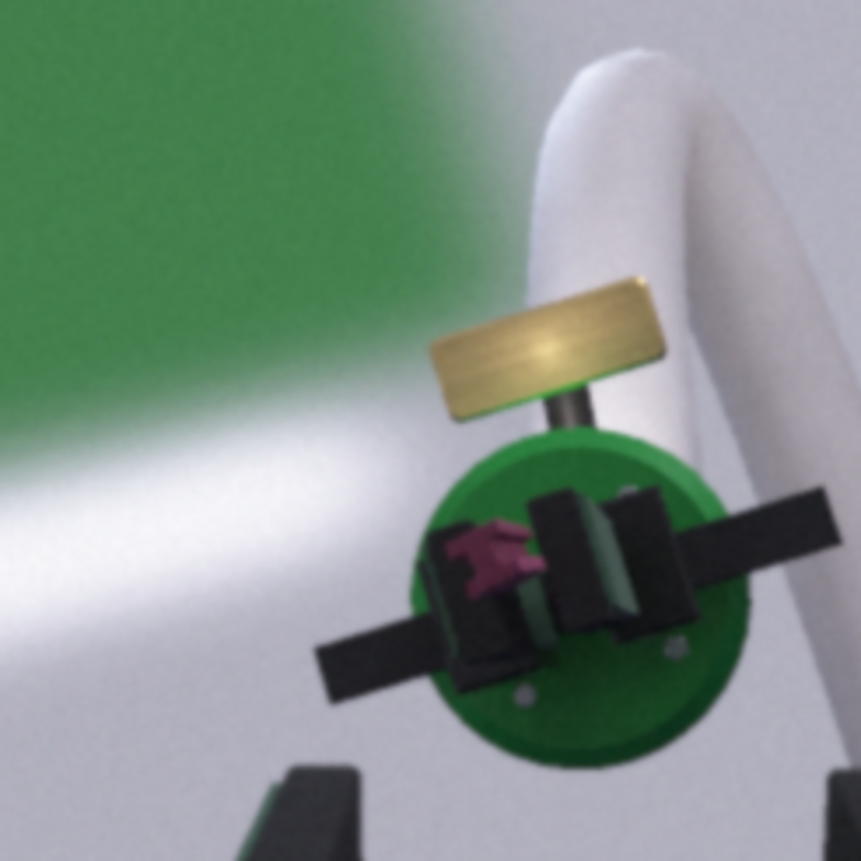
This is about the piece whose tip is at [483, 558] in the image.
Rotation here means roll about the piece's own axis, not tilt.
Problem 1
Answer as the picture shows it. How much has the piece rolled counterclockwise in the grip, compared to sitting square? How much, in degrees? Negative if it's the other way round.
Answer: 11
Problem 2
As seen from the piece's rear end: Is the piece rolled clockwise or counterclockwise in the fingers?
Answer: Clockwise
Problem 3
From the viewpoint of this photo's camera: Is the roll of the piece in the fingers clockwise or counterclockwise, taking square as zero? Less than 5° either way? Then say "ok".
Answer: Counterclockwise
